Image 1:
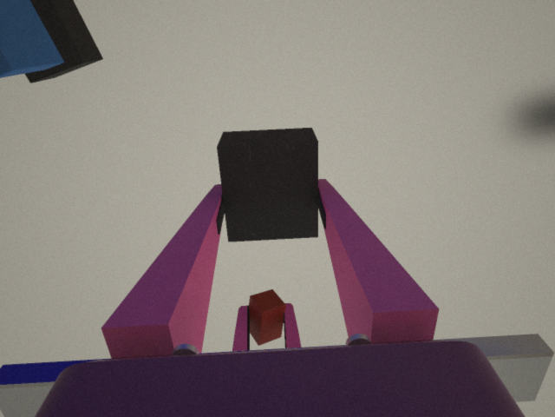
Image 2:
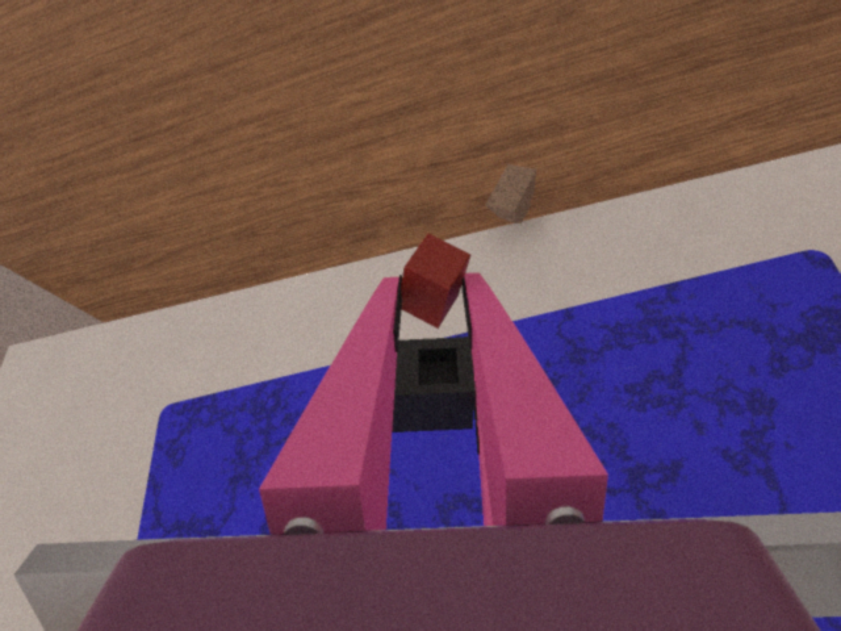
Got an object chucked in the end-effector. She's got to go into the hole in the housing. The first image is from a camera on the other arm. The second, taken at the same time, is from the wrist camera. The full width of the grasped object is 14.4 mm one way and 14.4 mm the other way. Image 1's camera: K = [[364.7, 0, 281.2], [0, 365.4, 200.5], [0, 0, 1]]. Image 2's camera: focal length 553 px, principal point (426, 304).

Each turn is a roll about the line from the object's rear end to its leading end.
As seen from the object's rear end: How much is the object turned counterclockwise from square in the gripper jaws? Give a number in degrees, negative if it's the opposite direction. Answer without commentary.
-30

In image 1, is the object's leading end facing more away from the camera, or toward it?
toward
